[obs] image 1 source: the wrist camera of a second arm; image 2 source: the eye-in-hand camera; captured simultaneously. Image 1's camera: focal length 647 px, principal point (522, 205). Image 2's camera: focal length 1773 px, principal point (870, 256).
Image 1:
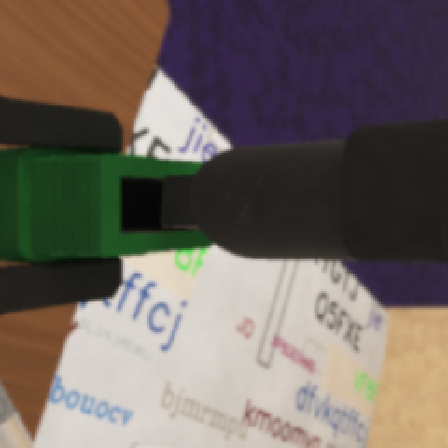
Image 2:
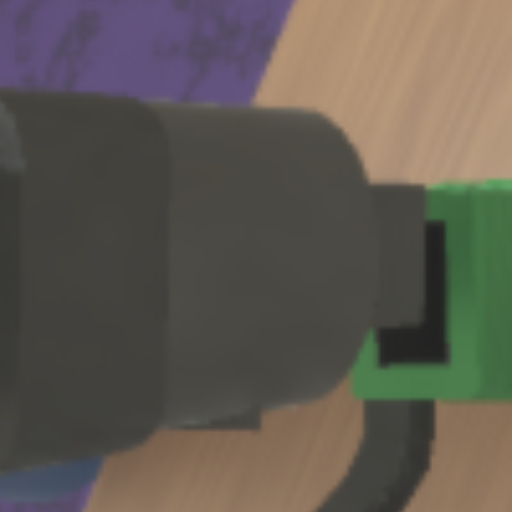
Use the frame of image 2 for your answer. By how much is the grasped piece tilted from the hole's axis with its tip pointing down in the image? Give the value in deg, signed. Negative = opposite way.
-2
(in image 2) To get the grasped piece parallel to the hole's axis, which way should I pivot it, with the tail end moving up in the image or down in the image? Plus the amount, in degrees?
Up, 2 deg
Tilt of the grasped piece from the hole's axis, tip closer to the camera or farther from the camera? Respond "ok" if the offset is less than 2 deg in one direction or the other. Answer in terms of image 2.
ok
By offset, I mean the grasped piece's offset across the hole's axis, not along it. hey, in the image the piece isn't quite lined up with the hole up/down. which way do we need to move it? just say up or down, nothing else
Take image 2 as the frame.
down
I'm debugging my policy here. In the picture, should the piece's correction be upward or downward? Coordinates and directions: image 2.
Downward
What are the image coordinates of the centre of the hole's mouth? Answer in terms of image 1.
(162, 205)
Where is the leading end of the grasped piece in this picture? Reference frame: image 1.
(196, 205)
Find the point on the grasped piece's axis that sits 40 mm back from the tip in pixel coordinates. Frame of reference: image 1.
(416, 199)
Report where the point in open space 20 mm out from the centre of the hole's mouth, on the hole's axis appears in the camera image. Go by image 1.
(267, 205)
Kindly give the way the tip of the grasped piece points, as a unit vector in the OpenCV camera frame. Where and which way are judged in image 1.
[-0.93, 0.02, 0.37]
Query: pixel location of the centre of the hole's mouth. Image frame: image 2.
(410, 294)
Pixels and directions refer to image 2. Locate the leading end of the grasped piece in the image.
(393, 251)
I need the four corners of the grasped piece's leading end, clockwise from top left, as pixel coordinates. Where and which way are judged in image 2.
(363, 183), (427, 187), (423, 319), (360, 313)
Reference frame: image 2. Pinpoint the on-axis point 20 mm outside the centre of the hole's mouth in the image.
(270, 299)
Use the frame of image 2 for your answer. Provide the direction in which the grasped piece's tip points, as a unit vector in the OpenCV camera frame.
[0.36, -0.04, 0.93]
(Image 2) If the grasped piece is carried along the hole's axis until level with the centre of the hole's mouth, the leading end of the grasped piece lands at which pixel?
(409, 251)
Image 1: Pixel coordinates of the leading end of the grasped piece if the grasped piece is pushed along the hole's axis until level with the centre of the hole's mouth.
(184, 205)
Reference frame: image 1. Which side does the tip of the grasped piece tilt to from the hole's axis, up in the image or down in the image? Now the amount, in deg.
Down, 1 deg
